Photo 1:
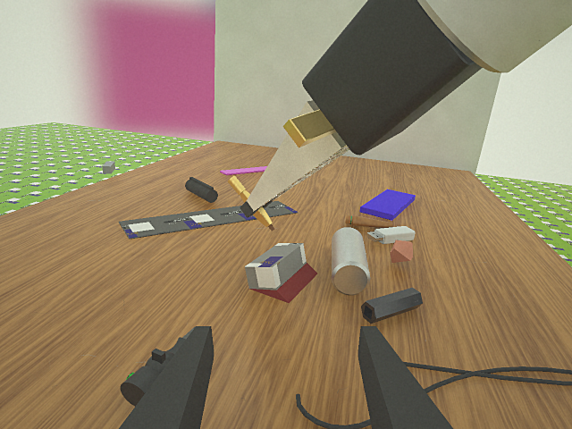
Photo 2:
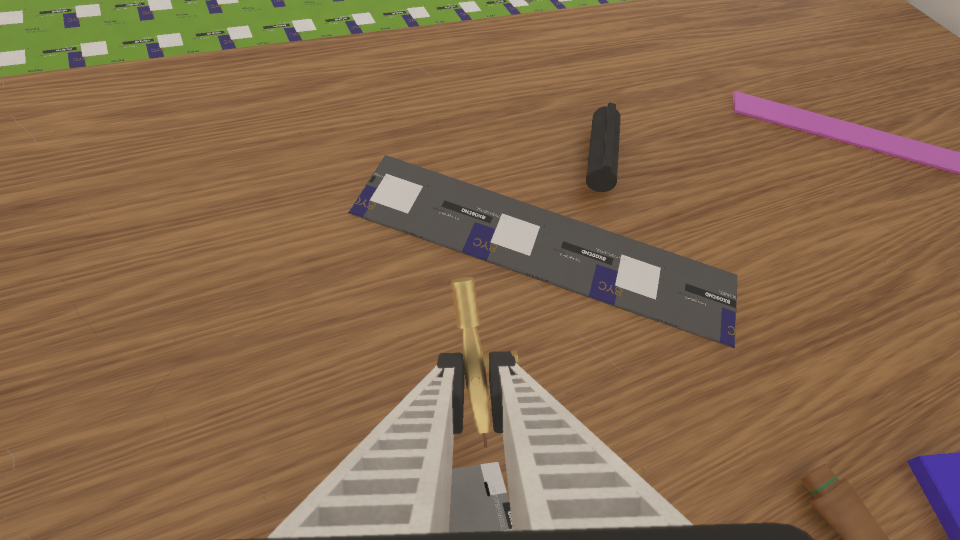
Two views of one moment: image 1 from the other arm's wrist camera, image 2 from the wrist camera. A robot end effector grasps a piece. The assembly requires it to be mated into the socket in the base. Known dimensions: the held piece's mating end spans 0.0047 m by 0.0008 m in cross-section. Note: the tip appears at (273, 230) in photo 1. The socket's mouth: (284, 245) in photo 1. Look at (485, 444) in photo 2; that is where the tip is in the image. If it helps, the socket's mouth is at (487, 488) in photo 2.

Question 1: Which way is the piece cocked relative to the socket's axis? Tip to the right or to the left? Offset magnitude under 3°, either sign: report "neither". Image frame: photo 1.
Right

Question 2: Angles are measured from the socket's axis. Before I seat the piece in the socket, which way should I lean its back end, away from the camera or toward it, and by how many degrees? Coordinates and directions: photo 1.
Toward the camera, by 12 degrees.

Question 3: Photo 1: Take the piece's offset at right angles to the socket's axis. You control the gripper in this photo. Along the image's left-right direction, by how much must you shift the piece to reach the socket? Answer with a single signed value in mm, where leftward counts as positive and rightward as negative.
-6.0 mm

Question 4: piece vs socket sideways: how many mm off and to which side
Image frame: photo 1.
6.0 mm, left

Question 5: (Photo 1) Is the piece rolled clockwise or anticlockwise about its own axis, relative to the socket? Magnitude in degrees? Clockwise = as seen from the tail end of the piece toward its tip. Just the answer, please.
Clockwise, 12°

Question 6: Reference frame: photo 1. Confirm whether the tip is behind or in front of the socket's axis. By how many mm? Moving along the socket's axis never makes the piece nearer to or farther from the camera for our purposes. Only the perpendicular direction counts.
Behind, 3.6 mm

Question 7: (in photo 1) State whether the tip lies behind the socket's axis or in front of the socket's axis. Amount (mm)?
Behind, 3.6 mm
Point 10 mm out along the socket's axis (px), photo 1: (282, 233)
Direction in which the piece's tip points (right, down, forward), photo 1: [0.64, 0.77, 0.02]
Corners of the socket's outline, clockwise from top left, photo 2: (483, 481), (487, 481), (490, 495), (487, 496)
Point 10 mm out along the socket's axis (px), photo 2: (490, 470)
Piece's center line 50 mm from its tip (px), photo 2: (462, 283)
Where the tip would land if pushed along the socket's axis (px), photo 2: (481, 468)
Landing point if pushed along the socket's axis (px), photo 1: (276, 245)

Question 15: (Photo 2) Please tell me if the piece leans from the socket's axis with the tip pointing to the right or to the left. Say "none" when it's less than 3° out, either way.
Right

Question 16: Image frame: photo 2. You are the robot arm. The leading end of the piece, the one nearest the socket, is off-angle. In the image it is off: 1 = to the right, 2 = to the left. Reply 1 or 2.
1
